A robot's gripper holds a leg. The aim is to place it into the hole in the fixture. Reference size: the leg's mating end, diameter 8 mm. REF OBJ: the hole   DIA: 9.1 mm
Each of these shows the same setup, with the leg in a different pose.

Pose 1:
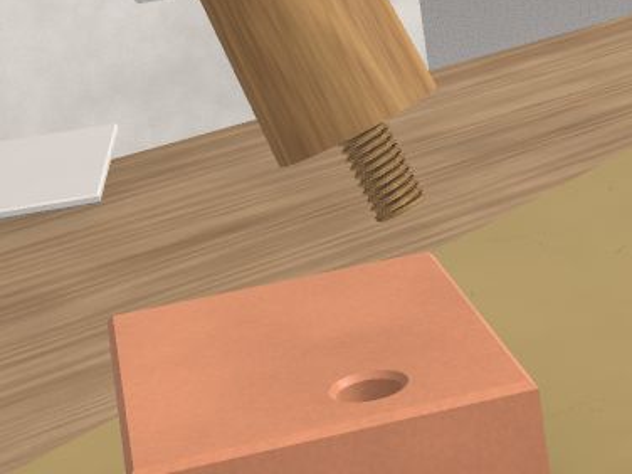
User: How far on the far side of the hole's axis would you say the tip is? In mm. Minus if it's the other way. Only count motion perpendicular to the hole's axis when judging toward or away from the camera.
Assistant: +11.0
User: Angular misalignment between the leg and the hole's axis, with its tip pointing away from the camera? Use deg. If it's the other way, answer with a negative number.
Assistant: -8
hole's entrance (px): (368,385)
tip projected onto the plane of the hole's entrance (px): (421,347)
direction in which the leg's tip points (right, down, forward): [0.45, 0.89, 0.10]

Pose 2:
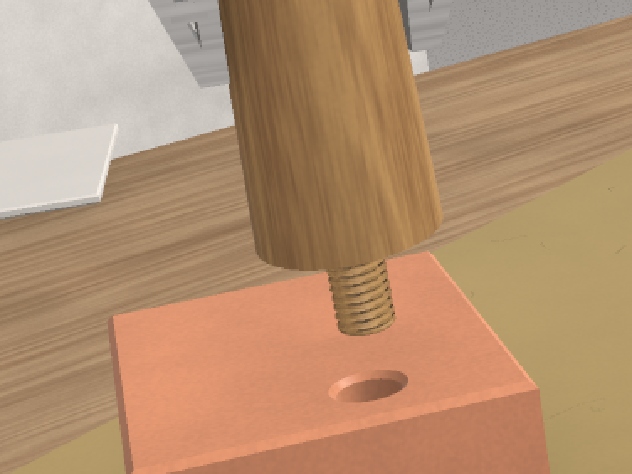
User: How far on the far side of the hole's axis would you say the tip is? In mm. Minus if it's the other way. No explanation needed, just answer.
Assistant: -6.0
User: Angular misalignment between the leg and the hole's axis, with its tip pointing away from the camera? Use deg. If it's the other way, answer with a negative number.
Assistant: +4
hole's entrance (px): (368,385)
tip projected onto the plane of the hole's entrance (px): (378,401)
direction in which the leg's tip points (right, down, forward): [0.14, 0.95, 0.28]

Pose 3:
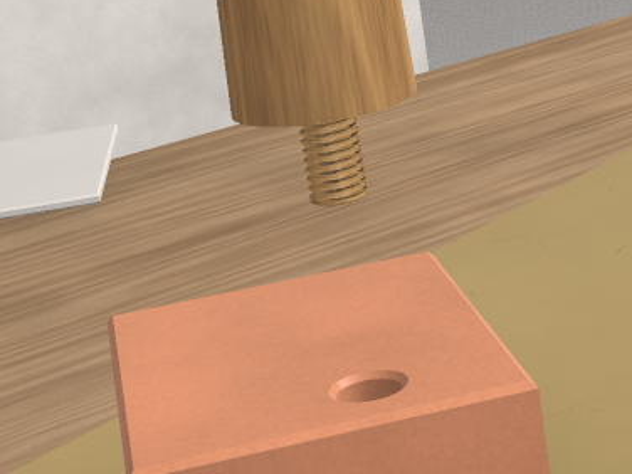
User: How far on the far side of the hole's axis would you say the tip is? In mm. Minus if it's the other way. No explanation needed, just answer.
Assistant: +0.4
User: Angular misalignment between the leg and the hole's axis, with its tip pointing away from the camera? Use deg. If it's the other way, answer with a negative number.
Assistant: 0
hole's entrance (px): (368,385)
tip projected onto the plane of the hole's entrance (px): (367,384)
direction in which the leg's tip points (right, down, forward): [0.12, 0.97, 0.21]

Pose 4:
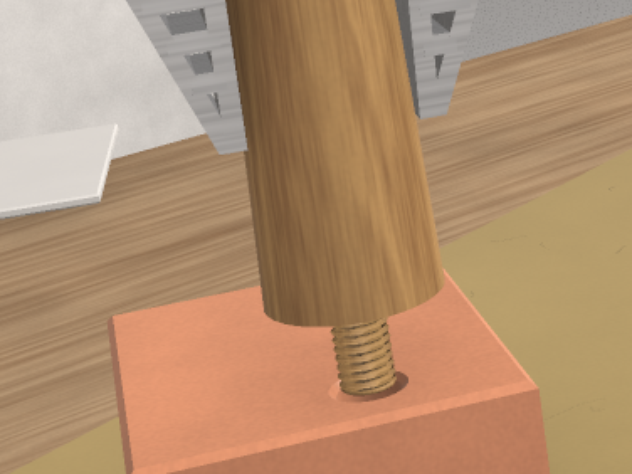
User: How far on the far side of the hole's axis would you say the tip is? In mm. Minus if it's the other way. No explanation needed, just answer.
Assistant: 0.0
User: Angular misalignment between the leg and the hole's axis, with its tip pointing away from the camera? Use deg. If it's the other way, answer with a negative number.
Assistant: 0
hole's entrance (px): (368,385)
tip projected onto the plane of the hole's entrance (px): (368,385)
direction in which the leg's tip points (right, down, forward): [0.12, 0.97, 0.21]

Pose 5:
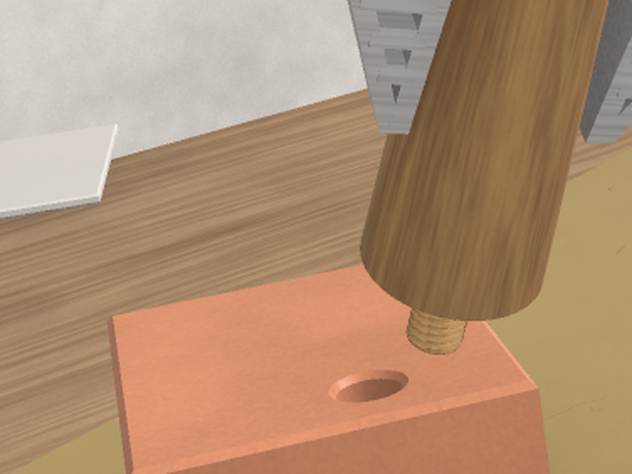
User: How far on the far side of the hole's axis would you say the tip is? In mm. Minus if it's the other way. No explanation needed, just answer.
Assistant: -2.5
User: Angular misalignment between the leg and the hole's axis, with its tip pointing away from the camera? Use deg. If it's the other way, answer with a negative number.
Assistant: +22
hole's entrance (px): (368,385)
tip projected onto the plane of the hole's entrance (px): (440,380)
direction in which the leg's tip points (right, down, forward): [-0.21, 0.84, 0.50]

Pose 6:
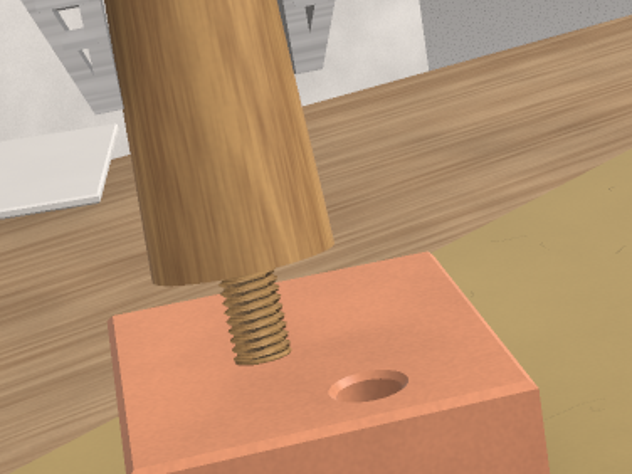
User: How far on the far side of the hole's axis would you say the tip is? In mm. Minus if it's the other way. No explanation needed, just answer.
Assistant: 0.0
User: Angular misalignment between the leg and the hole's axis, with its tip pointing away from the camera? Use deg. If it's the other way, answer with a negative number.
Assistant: -9
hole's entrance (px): (368,385)
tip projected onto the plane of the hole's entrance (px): (271,403)
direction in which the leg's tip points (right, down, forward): [0.19, 0.98, 0.06]

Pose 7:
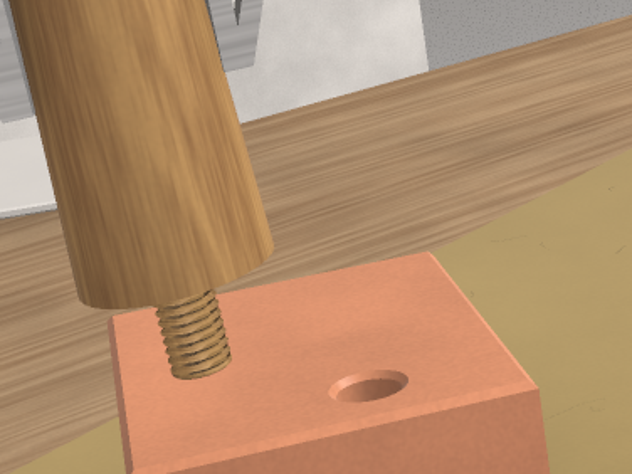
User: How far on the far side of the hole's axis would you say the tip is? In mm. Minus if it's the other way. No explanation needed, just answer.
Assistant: -12.6
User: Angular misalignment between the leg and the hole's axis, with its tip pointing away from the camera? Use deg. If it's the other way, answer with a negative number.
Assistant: 0
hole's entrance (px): (368,385)
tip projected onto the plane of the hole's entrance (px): (217,452)
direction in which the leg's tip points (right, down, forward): [0.20, 0.96, 0.22]
